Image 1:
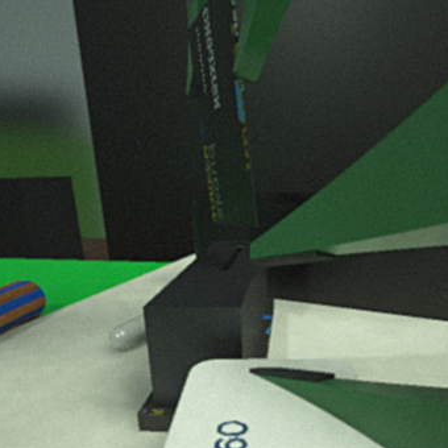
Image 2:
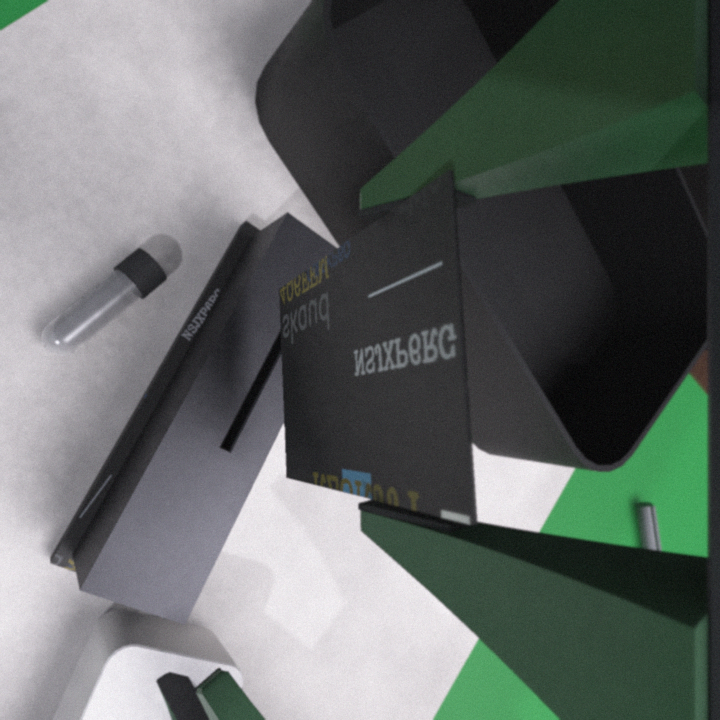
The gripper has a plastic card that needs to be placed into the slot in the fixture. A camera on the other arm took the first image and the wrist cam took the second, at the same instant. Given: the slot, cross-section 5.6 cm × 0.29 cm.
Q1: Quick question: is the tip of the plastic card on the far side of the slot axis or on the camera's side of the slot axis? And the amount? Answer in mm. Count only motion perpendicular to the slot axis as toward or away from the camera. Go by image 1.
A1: camera's side, 5.0 mm
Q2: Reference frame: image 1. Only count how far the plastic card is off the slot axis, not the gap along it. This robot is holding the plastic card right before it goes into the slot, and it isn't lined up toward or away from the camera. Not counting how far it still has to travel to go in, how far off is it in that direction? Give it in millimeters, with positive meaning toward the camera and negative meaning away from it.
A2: +5.0 mm
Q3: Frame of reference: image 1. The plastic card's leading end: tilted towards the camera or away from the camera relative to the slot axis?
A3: towards
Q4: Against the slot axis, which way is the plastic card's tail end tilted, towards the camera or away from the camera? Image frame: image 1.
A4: away
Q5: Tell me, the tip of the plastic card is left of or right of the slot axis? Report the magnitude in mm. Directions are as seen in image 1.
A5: right, 0.6 mm
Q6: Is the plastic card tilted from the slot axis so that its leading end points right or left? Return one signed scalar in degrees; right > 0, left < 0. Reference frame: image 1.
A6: 5
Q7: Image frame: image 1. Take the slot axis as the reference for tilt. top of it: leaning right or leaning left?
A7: left
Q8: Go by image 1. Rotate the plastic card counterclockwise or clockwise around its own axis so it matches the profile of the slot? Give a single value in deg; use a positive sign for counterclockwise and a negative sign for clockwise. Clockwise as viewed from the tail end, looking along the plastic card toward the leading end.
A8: -29
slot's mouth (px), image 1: (233, 256)
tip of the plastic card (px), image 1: (233, 224)
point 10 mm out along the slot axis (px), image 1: (232, 235)
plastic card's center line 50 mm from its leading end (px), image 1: (218, 104)
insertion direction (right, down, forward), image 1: [0.02, 0.94, 0.34]
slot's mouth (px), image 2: (268, 366)
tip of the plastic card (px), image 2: (283, 382)
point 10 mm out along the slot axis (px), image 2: (280, 365)
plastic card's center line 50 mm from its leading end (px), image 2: (359, 365)
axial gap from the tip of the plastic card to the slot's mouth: 15.7 mm
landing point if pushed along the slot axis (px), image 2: (264, 382)
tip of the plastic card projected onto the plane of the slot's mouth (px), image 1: (234, 258)
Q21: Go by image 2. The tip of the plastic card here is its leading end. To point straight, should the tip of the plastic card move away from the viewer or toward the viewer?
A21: toward
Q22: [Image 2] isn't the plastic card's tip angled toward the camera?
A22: no
